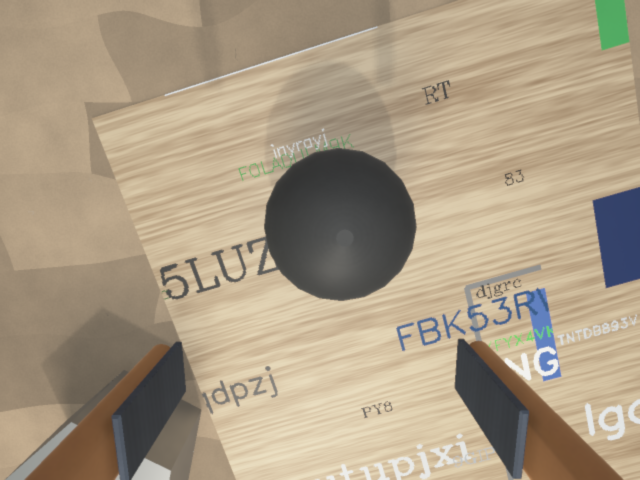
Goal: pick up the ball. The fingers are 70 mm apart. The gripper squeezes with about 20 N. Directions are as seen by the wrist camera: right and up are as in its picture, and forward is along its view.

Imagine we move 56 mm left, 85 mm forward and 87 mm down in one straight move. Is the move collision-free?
No
